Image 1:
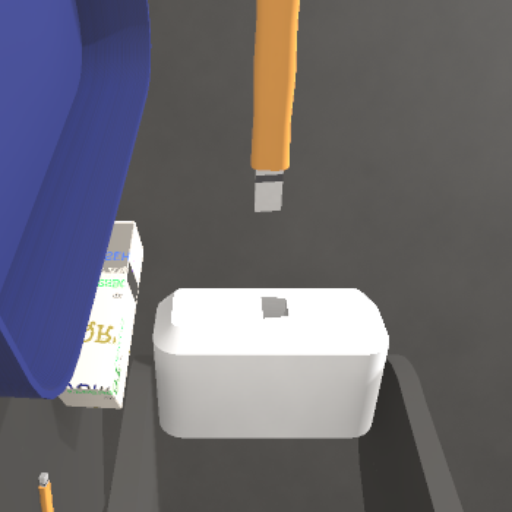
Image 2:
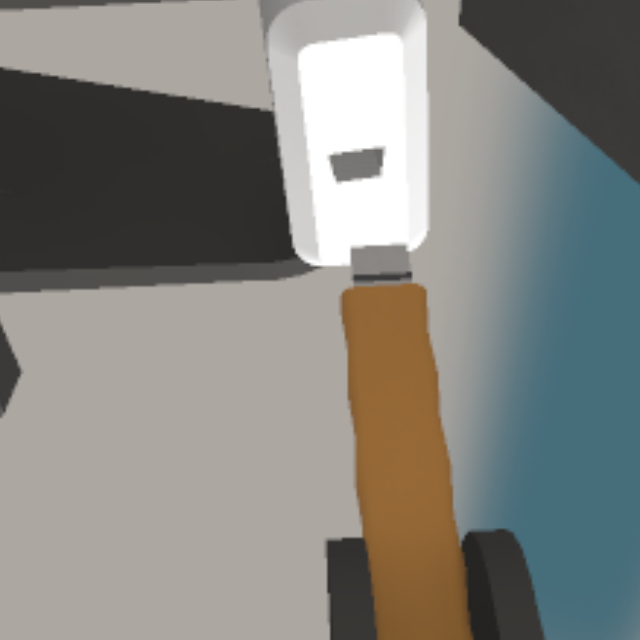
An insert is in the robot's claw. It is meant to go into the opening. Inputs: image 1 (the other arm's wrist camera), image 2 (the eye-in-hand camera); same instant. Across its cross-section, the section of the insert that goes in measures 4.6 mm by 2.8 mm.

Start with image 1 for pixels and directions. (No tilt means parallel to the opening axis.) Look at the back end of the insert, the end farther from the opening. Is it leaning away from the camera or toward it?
Toward it

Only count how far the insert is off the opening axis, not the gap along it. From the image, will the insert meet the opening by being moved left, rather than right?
No

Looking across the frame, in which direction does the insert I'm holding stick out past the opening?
To the left.
